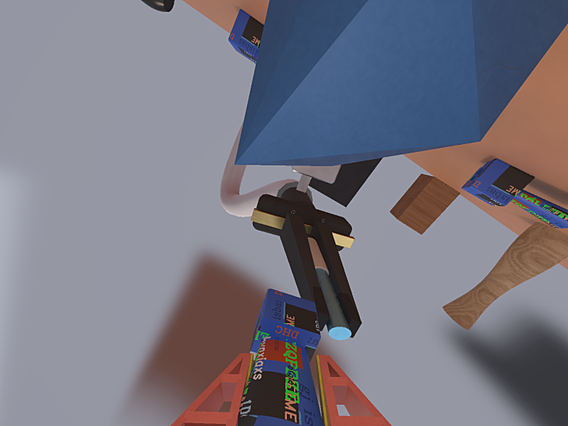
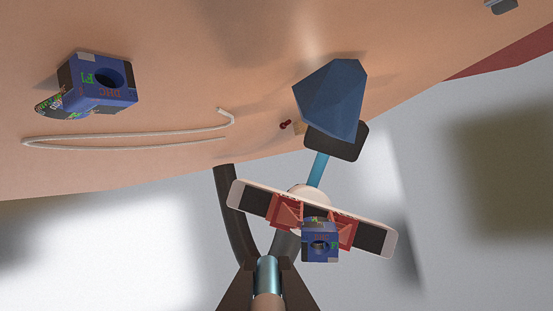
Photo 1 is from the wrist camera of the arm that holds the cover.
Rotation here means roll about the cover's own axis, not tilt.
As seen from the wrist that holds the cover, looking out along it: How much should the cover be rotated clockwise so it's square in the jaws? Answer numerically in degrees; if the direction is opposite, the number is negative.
-18

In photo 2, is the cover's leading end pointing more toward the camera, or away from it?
Toward

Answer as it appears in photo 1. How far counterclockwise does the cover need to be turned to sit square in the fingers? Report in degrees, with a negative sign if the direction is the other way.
18
